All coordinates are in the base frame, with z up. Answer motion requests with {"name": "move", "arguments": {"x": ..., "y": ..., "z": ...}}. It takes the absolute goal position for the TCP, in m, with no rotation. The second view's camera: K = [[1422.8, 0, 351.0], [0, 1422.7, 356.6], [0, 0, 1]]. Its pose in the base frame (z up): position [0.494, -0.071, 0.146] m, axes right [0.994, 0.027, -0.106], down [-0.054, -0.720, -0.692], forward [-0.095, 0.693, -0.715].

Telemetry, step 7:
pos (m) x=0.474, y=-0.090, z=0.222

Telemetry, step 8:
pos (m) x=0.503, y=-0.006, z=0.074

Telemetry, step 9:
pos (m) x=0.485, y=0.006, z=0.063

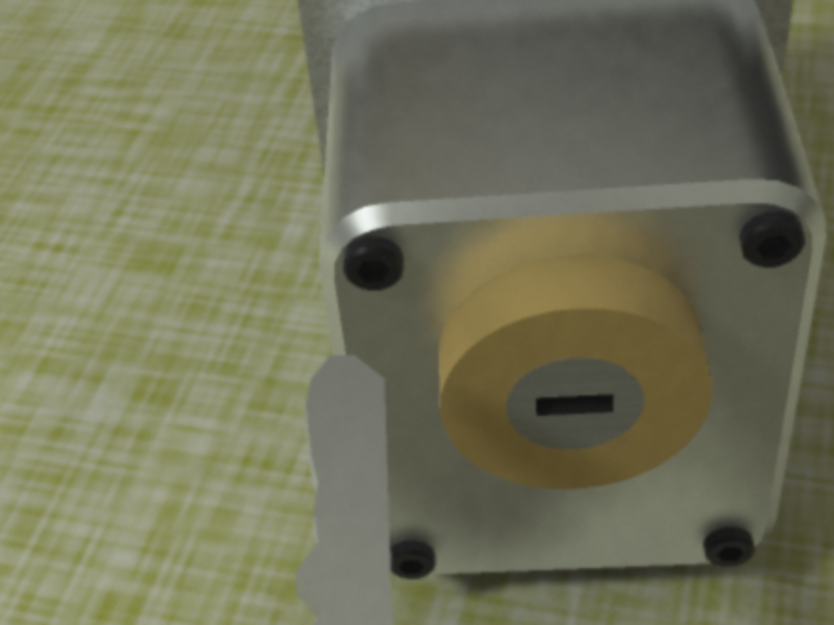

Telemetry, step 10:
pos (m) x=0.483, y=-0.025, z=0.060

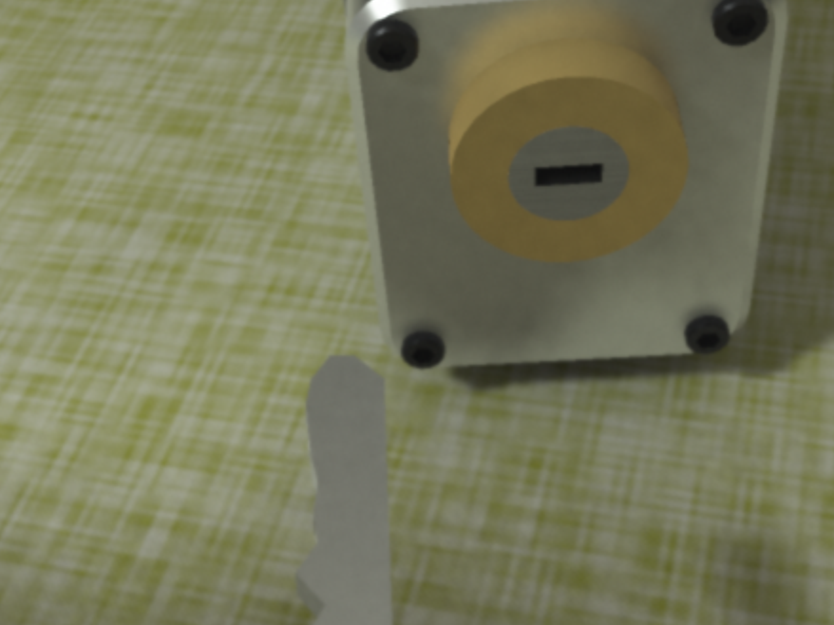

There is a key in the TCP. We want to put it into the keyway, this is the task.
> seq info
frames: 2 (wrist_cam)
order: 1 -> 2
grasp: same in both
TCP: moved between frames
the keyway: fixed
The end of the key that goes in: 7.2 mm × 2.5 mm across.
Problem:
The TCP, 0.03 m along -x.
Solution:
{"name": "move", "arguments": {"x": 0.453, "y": -0.025, "z": 0.060}}
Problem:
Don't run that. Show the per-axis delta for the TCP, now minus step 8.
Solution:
x=-0.020, y=-0.019, z=-0.014
